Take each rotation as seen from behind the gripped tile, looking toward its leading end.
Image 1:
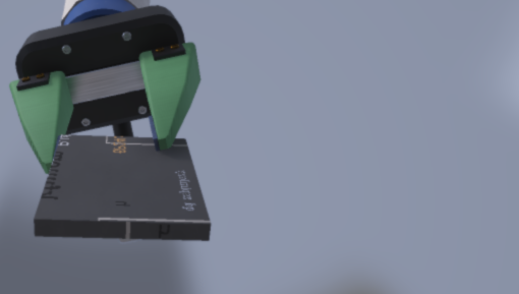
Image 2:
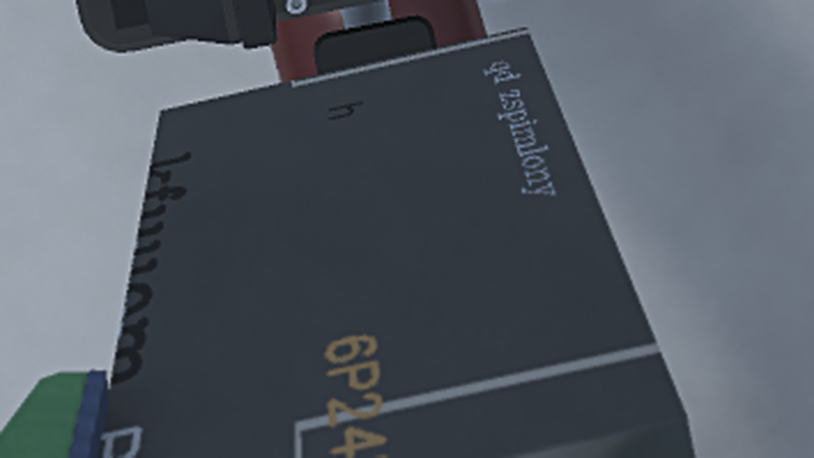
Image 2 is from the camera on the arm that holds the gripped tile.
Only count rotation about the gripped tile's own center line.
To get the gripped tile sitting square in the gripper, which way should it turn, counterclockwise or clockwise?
Clockwise
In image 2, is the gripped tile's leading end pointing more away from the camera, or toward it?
Away
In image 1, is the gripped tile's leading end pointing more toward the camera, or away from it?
Toward
